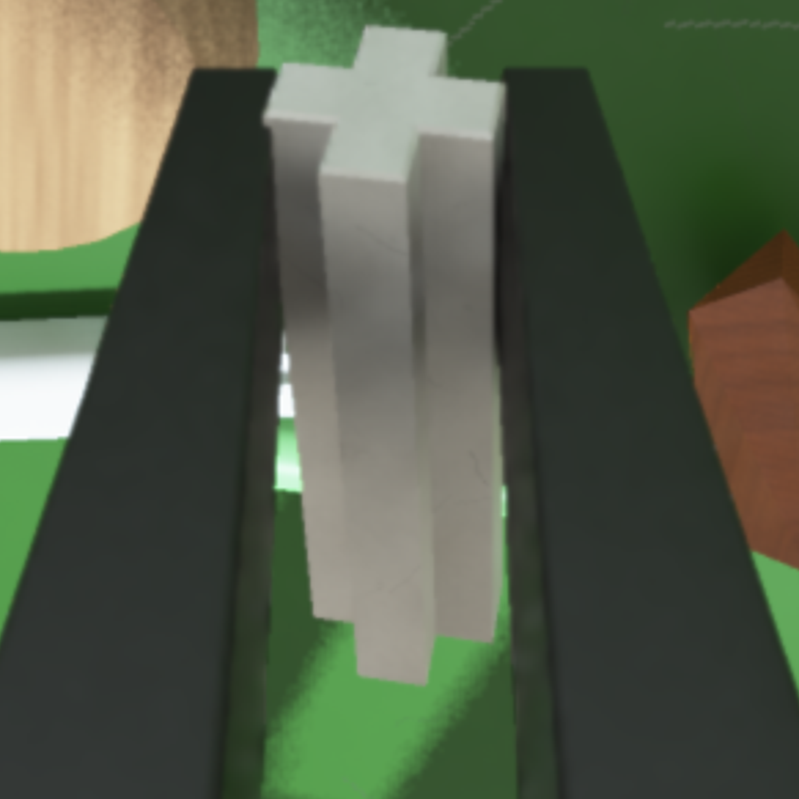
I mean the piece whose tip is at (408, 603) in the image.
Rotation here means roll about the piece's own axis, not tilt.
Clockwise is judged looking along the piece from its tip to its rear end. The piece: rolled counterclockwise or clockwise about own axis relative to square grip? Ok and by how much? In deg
11° counterclockwise
